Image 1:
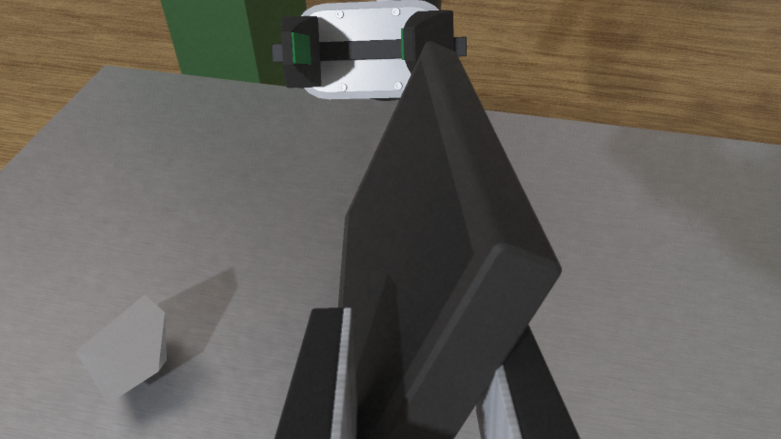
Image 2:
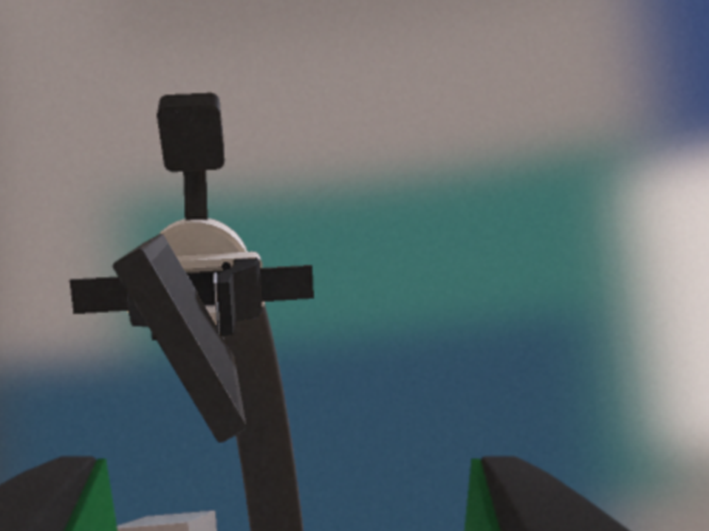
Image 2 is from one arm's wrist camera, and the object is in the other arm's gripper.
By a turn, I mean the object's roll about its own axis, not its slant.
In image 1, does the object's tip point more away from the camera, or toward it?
Away

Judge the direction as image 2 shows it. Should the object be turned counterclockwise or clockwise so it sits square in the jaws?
Clockwise

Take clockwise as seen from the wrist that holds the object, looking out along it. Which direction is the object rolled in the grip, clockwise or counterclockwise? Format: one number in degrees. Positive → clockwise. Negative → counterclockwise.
25.2

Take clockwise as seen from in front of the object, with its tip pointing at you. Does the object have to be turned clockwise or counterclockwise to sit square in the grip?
Clockwise
